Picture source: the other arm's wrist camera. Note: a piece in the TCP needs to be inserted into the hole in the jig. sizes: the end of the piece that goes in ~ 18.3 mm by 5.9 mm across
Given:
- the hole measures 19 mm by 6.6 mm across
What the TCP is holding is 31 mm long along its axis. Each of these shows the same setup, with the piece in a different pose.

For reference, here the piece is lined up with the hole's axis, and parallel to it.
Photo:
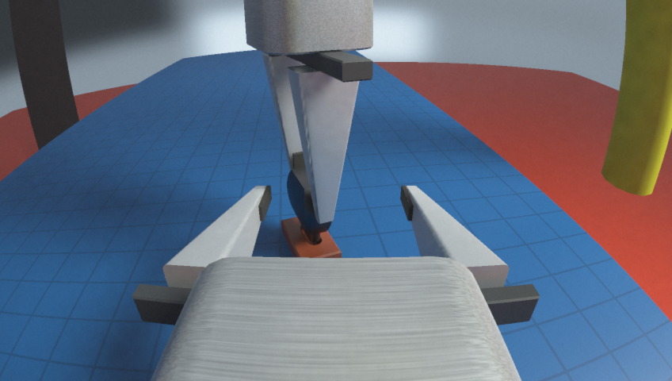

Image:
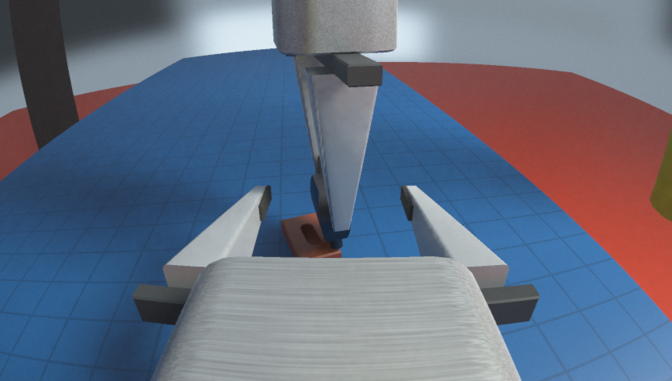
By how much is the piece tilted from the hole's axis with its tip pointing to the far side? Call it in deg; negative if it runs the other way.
-5.1
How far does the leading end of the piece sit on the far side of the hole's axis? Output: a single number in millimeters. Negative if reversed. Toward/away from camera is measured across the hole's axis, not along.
-7.7
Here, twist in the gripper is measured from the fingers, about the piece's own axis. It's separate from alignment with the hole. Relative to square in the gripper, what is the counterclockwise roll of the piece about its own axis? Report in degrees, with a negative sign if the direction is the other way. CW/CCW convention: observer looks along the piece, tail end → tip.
0.3
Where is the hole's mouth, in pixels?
[310, 233]

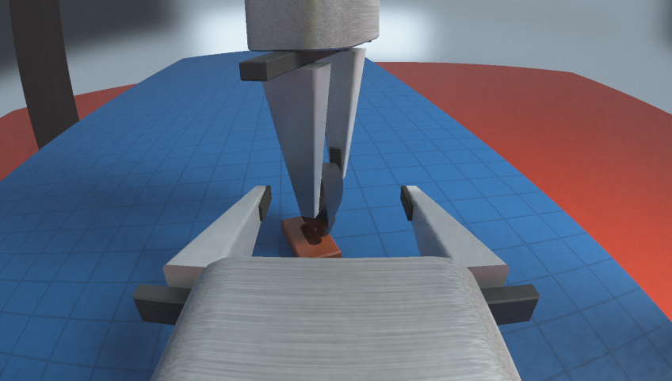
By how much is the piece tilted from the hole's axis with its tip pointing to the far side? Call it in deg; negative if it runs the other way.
-3.6
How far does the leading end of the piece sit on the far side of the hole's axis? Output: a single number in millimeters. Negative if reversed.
3.1
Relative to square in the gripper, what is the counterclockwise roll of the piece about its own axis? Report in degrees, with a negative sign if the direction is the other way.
4.9
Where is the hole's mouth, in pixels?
[310, 233]

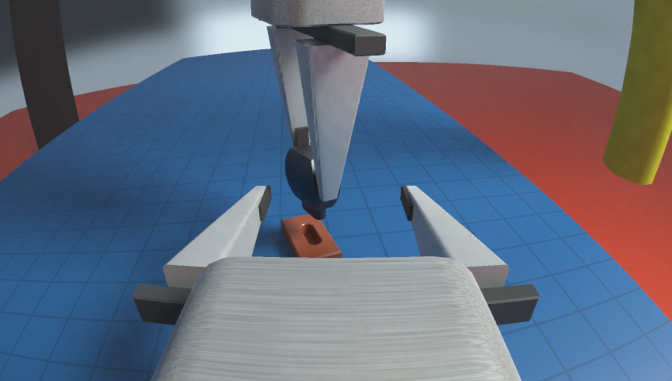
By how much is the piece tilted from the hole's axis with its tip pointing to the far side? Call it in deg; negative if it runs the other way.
-3.9
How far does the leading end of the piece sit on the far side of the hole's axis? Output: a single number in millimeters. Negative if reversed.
0.9
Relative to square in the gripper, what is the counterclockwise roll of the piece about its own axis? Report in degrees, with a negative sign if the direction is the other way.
10.3
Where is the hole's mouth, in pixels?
[310, 233]

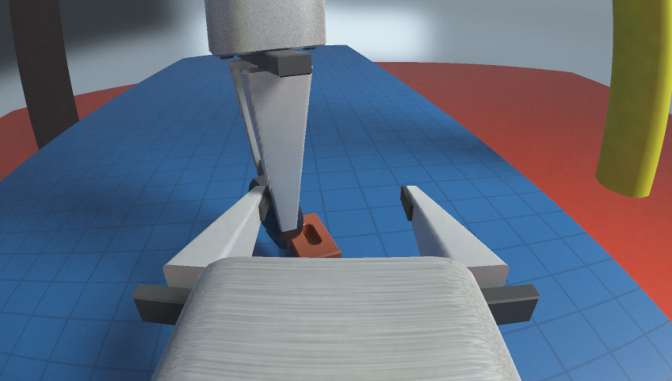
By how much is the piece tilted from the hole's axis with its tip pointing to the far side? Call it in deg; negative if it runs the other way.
5.0
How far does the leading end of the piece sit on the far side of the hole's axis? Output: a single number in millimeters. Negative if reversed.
-2.8
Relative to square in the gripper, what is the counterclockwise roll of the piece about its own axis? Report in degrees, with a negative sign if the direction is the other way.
13.9
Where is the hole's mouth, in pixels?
[310, 233]

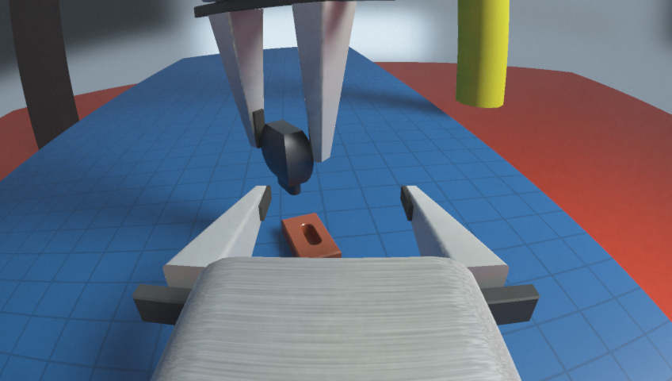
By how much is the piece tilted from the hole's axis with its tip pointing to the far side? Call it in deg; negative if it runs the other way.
-0.8
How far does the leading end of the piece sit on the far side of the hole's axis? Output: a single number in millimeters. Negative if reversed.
7.4
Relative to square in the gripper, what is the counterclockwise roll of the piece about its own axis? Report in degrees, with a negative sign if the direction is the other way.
-23.8
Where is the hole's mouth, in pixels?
[310, 233]

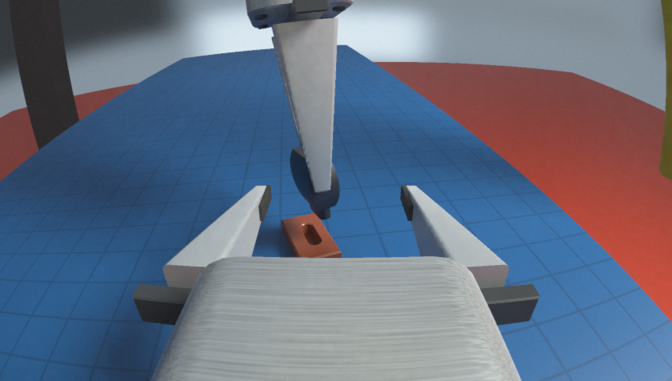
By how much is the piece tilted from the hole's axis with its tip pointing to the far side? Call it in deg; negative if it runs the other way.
-6.0
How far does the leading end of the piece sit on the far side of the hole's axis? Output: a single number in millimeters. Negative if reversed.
-1.4
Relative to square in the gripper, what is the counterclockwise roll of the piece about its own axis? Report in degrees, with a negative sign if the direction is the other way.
12.0
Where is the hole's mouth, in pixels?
[310, 233]

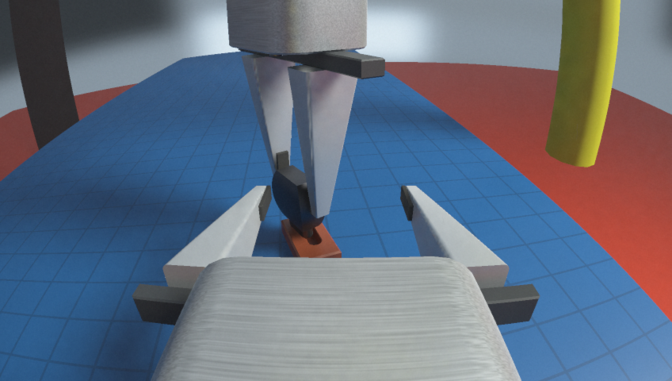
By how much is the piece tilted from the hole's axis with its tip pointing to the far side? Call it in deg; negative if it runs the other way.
-0.4
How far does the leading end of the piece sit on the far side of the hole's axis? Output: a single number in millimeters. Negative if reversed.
3.8
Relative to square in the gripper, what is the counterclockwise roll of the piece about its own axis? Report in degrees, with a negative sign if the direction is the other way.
0.0
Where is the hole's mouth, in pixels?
[310, 233]
